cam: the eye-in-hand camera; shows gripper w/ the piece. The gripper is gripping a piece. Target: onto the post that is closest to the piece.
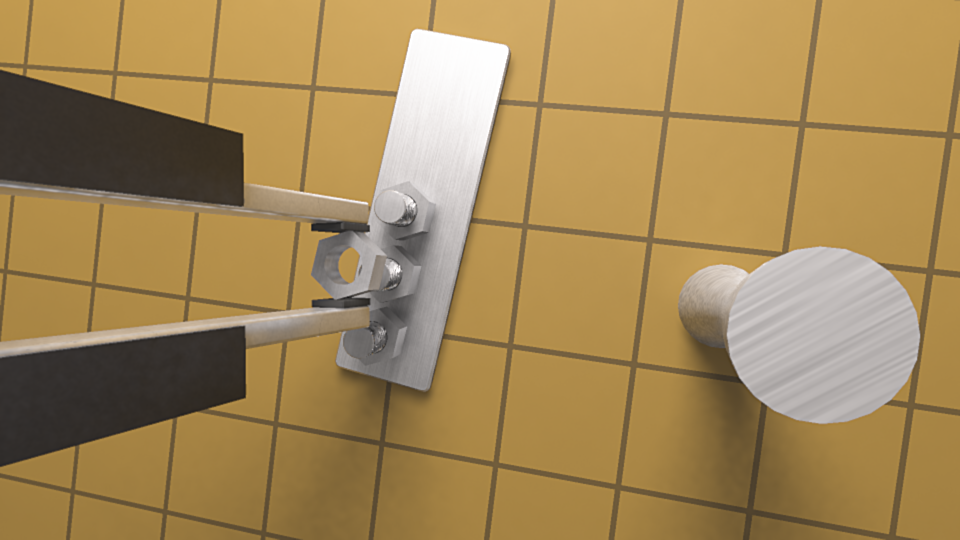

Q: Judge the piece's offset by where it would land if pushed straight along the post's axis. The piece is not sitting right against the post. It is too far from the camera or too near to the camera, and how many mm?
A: Too far from the camera, by 1.3 mm.
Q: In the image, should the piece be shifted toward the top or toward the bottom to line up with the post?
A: Toward the bottom
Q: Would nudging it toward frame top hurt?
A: Yes
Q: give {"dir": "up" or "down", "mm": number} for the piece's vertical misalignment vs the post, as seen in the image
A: {"dir": "up", "mm": 3.4}
